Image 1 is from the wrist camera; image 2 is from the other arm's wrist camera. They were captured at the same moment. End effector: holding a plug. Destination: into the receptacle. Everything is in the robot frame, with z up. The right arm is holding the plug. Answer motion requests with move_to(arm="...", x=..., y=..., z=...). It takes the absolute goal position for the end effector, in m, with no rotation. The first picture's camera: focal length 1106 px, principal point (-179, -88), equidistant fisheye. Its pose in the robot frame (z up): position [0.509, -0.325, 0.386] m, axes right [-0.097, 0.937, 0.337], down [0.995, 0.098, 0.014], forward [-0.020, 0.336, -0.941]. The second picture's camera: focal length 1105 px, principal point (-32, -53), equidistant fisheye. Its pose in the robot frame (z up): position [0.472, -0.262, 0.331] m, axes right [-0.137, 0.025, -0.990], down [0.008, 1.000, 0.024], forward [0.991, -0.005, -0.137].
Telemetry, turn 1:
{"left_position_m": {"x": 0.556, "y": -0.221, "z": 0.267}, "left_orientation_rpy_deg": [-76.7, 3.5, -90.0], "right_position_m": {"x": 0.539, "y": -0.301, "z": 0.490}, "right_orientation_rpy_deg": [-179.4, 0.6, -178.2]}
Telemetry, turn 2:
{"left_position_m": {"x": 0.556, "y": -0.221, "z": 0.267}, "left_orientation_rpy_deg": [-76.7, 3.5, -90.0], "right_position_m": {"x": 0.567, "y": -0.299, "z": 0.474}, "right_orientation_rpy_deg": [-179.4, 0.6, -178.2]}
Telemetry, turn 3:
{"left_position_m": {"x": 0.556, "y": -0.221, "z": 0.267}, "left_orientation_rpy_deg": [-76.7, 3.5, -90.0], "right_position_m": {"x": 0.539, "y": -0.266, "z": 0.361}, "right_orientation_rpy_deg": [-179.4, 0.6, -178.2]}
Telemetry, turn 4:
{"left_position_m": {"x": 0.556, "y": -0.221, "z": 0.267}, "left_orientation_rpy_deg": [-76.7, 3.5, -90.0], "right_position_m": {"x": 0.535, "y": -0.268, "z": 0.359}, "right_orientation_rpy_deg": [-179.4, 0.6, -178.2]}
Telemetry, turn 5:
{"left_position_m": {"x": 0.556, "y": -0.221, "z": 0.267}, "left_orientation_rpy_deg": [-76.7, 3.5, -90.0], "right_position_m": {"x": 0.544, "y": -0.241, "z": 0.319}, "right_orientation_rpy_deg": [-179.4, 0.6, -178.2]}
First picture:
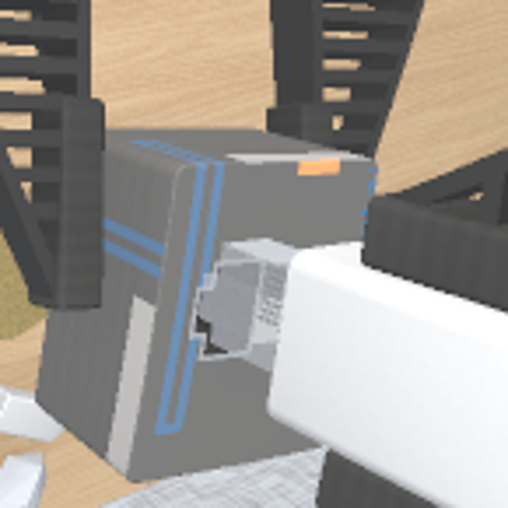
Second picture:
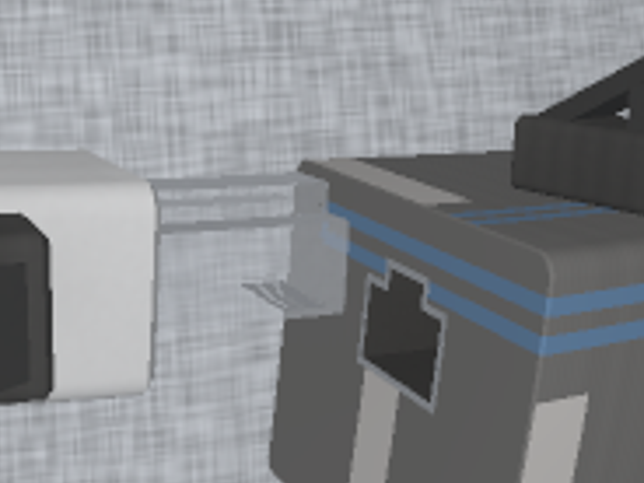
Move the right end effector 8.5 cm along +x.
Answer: move_to(arm="right", x=0.629, y=-0.241, z=0.319)
